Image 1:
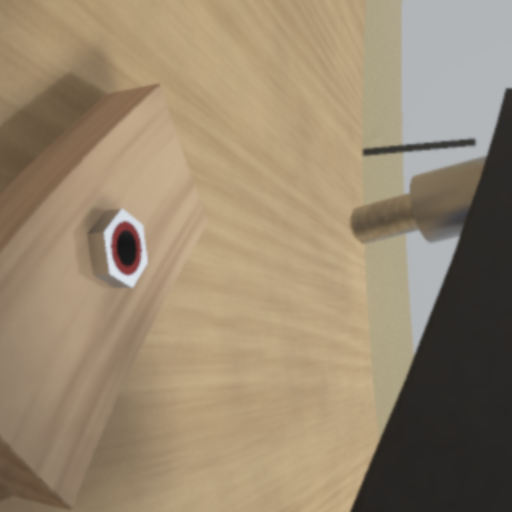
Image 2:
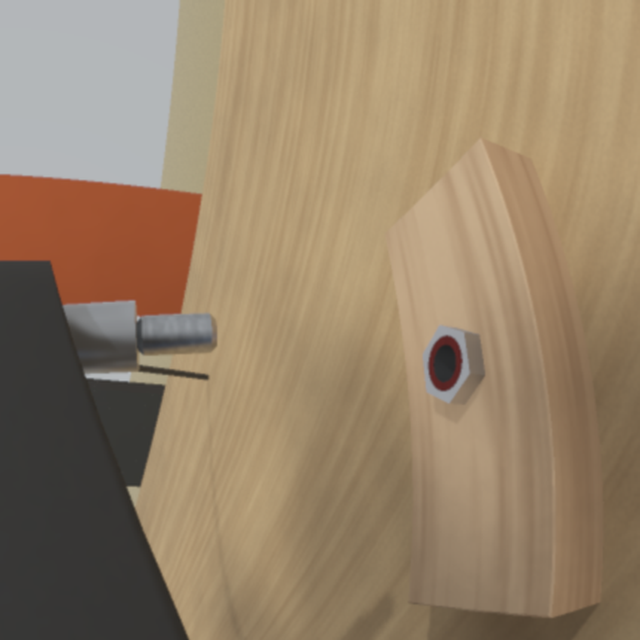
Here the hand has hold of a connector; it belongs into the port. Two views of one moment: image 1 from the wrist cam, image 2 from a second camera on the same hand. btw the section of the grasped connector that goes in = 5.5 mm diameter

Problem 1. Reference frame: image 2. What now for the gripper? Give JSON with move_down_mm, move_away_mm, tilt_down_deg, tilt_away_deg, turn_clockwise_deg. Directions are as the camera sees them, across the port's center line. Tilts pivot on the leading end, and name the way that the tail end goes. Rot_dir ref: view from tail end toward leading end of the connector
{"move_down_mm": 0.6, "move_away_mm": -0.5, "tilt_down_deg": -8, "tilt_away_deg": -11, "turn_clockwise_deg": 0}
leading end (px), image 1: (355, 227)
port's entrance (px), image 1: (126, 248)
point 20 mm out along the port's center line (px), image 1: (225, 241)
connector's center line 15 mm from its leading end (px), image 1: (450, 202)
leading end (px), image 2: (215, 332)
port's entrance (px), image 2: (444, 363)
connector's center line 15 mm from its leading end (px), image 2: (108, 337)
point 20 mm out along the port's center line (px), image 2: (349, 351)
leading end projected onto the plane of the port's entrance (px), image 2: (443, 359)
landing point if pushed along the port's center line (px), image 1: (128, 244)
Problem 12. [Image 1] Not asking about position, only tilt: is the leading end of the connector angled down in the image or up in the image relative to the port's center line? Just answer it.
down
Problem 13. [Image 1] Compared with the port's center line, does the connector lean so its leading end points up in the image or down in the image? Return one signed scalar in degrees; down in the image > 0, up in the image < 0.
9.0
